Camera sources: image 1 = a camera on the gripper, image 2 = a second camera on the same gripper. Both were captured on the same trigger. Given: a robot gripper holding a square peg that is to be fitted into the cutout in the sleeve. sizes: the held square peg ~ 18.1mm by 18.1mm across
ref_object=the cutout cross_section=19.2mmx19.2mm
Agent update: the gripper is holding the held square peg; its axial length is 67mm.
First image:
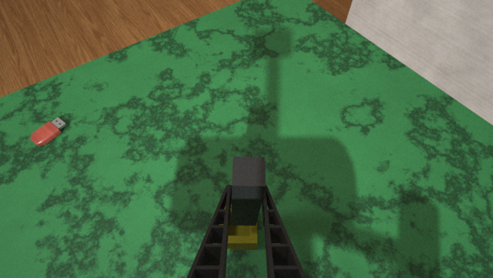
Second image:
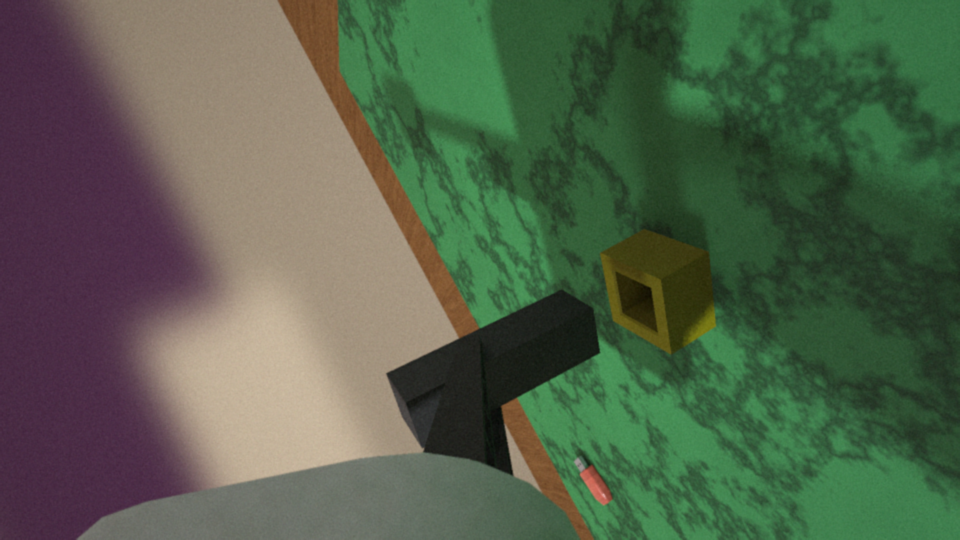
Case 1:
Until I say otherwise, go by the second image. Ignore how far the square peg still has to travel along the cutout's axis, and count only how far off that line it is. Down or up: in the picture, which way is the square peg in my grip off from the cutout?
up

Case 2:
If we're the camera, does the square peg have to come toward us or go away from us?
away from us

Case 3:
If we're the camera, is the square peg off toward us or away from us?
toward us

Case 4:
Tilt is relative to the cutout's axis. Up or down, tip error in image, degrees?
Down 2.7°

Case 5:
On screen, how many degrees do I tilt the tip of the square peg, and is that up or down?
2.7°, up

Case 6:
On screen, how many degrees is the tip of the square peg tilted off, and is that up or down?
2.7°, down
